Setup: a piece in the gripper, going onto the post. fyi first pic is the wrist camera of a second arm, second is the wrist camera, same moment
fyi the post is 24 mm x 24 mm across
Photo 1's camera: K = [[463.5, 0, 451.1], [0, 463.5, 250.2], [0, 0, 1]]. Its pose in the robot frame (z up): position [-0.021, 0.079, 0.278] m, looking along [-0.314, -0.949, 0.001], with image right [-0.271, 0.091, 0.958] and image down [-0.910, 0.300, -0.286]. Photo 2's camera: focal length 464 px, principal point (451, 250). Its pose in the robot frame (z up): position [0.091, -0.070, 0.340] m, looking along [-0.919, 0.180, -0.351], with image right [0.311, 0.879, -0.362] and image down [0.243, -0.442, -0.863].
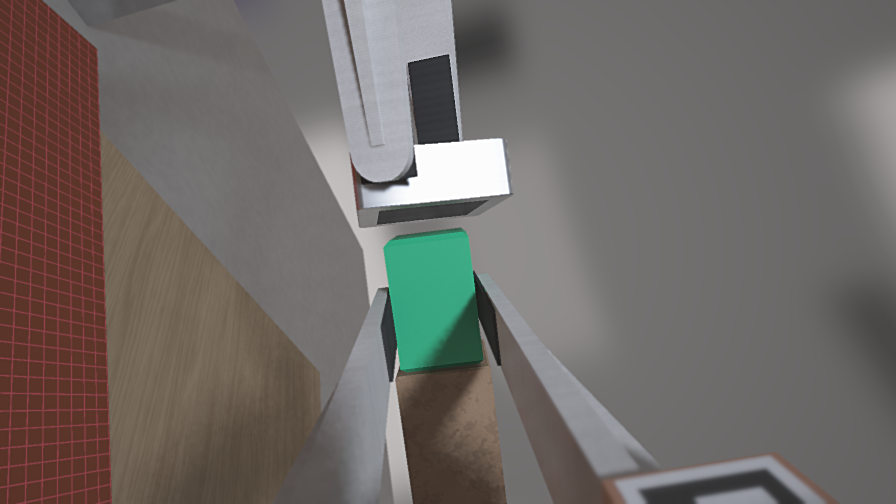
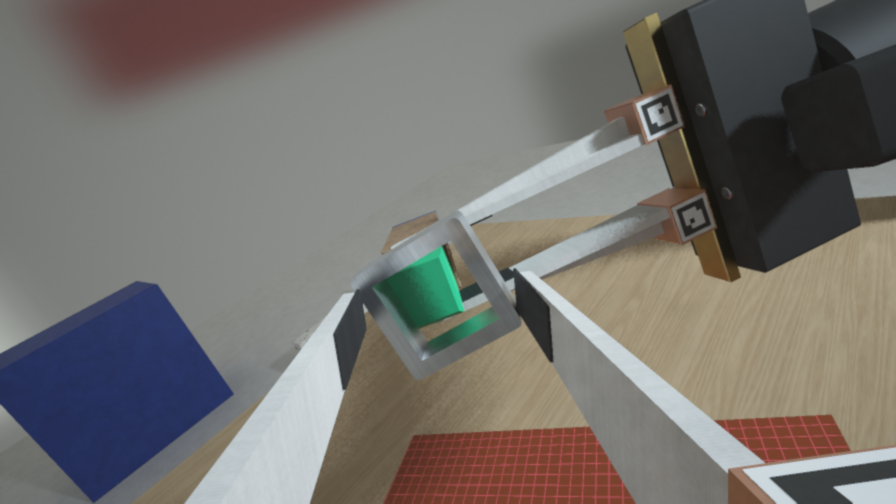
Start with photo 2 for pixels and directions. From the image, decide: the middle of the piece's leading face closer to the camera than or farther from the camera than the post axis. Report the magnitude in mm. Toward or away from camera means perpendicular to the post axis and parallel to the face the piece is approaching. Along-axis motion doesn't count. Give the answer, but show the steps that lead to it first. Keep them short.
Photo 2: leading end at (440, 288), post at (421, 294)
Photo 1: leading end at (428, 213), post at (427, 233)
Let g be the gap along the axis, d the offset away from photo 2's camera, and s the offset to the right in photo 2
s ≈ 6.6 mm
In photo 2 it looks -2.2 mm out along the axis: 0.28 g + 0.96 d - 0.07 s = -2.2
In photo 1 it looks 5.7 mm out along the axis: 1.0 g + 0.02 d - 0.06 s = 5.7
Solving: g = 6.2 mm, d = -3.6 mm
Answer: Closer, 3.6 mm

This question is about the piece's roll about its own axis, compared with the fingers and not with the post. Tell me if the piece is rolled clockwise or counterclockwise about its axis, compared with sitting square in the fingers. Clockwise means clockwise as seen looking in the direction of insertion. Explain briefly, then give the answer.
Across its leading end, its midline runs from (408, 239) to (470, 335)
Square in the fingers, that would run from (433, 230) to (446, 342)
So it's rolled about 26° counterclockwise
Answer: Counterclockwise

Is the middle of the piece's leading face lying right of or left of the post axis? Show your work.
Leading end at (440, 288), post at (421, 294)
Gap along the axis ≈ 6.2 mm
Pushed straight on, it lands at (439, 283)
Its miss has a component of 18.7 px right
Scale that way ≈ 2.84 px/mm
Offset = 18.7 / 2.84 = 6.6 mm
Answer: Right

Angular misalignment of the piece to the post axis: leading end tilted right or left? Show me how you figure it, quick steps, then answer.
Leading end at (440, 288)
10 mm back along its center line: (437, 298)
If it were straight, that would be at (441, 296)
The difference has a component of 4.4 px left
At about 3.14 px/mm, that's 4.4 / 3.14 = 1.4 mm
Its tail end leans asin(1.4 / 10) = 8° that way, so its leading end points right
Answer: Right

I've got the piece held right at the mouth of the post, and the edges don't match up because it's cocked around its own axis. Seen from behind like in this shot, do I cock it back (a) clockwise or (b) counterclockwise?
a

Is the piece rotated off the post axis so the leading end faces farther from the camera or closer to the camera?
Closer

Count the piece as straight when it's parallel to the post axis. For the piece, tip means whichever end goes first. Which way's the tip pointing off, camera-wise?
Toward the camera.

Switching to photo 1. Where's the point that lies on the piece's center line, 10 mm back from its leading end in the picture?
(423, 178)

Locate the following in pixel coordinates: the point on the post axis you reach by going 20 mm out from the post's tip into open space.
(418, 167)

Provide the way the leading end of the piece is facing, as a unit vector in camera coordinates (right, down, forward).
[0.13, 0.99, -0.04]

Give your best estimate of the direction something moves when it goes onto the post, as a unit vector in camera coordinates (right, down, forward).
[0.12, 0.99, 0.11]

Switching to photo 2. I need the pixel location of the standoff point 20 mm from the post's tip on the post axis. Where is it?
(421, 312)

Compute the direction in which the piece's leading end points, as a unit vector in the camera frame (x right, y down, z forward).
[0.08, -0.24, 0.97]

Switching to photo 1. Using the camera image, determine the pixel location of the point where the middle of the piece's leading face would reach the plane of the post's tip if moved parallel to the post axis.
(431, 234)

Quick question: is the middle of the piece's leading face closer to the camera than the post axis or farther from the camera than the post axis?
Closer

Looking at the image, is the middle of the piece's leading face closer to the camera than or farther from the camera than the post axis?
Closer
